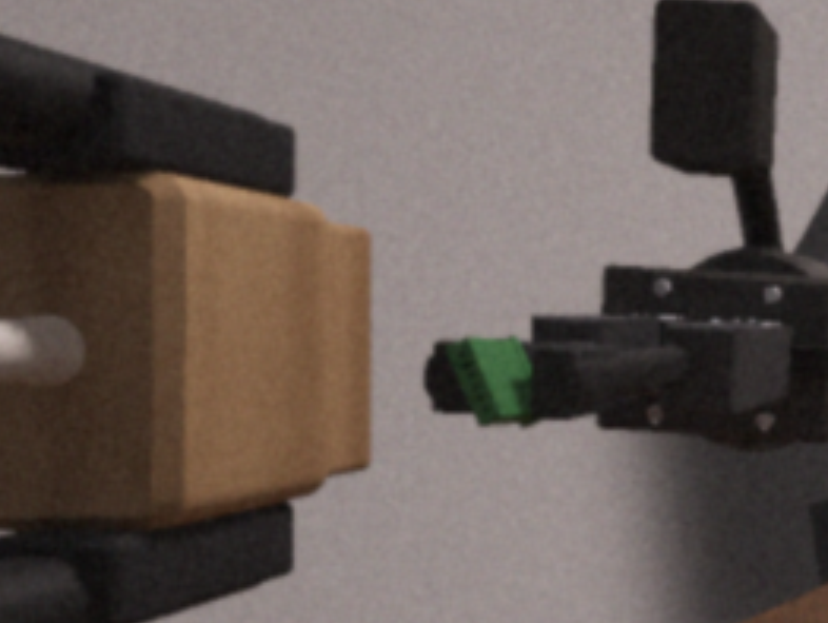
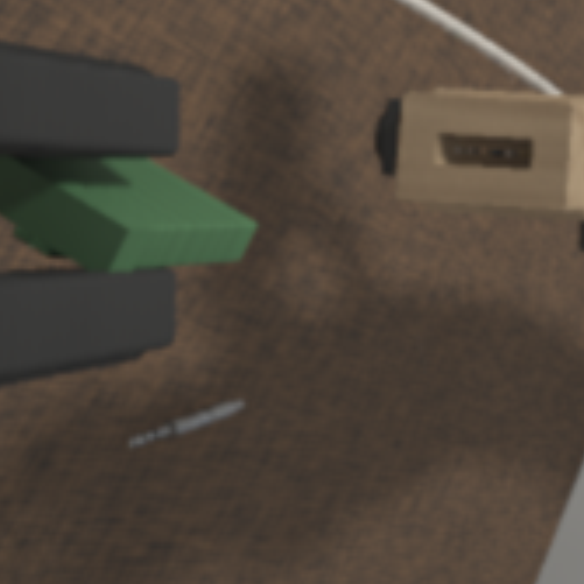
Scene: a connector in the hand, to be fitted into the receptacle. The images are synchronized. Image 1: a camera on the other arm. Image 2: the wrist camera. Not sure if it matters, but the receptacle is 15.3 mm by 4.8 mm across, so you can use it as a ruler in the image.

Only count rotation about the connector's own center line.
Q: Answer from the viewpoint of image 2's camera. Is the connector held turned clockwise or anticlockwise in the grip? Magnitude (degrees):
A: Clockwise, 28°
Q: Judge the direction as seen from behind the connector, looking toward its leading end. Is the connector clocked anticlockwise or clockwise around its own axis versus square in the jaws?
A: Clockwise
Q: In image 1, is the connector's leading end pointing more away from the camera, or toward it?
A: Toward
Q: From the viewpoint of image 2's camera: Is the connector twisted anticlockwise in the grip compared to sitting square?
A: No
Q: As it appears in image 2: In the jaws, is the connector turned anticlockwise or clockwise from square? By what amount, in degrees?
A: Clockwise, 28°
